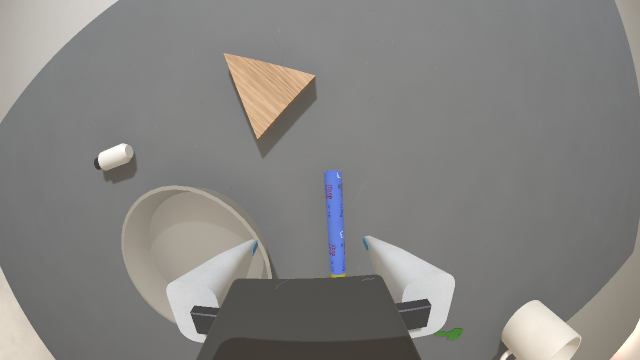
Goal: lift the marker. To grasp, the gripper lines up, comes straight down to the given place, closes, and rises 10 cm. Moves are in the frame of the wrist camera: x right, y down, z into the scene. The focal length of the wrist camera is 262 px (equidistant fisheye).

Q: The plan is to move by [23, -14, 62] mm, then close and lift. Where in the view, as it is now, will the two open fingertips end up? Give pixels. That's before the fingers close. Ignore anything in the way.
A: [296, 212] and [376, 209]

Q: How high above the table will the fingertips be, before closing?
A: 8 mm

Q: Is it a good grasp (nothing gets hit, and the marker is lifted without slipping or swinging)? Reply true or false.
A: true
